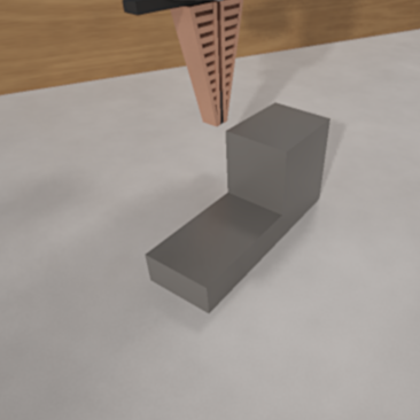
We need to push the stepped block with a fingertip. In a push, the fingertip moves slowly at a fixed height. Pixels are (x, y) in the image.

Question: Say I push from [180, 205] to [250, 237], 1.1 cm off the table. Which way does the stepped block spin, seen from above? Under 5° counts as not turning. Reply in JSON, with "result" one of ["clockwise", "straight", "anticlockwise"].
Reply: {"result": "anticlockwise"}
